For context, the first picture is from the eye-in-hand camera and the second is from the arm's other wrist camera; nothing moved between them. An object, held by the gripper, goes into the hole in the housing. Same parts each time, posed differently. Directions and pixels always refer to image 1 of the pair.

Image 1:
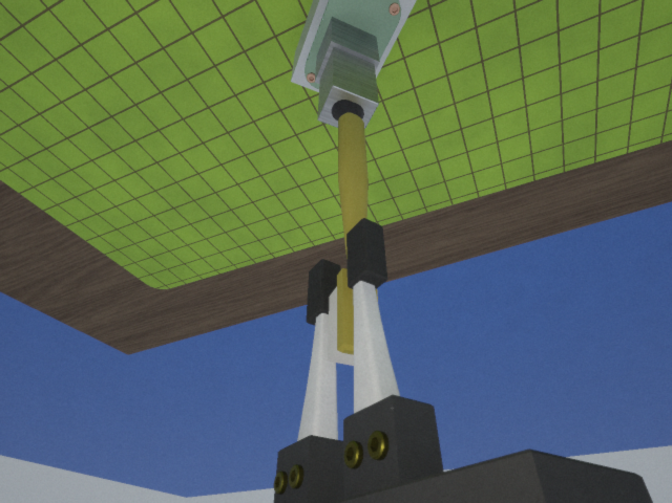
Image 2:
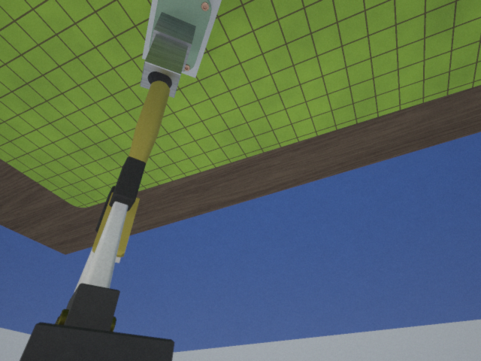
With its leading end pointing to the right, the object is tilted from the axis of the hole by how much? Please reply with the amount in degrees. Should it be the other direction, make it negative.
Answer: 0
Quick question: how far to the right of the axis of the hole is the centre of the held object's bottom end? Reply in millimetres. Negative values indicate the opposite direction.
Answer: 1
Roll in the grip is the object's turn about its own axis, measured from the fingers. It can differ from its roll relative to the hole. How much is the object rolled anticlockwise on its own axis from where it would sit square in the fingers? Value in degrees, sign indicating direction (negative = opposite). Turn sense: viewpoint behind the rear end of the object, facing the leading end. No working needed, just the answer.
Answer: 10

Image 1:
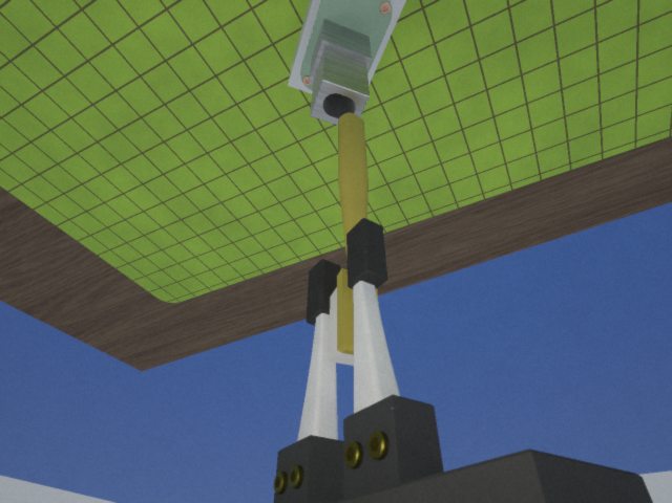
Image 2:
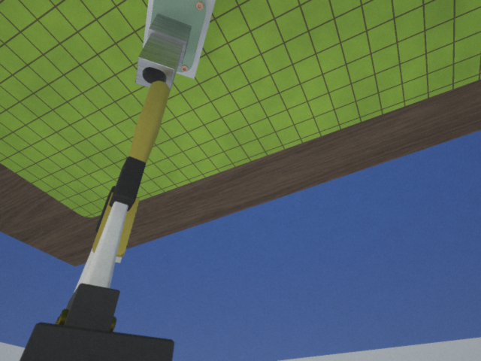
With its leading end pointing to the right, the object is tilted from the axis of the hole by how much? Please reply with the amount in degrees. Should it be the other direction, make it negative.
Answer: 0
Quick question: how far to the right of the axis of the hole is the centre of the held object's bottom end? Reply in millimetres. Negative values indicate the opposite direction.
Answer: 5
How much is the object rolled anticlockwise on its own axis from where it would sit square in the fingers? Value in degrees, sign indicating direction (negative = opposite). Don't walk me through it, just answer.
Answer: 12
